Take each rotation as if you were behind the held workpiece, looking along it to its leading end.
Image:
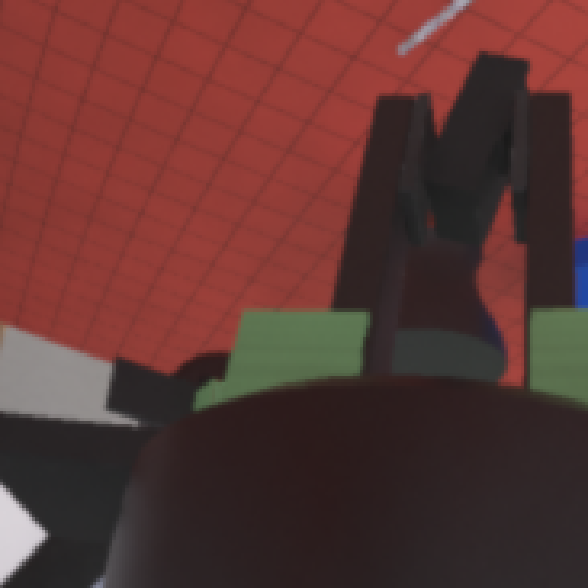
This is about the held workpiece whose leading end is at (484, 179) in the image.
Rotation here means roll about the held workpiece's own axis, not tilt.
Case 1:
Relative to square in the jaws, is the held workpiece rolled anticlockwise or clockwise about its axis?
Clockwise
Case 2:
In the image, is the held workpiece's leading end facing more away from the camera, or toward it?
Away
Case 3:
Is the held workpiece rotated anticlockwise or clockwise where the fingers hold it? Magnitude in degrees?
16° clockwise
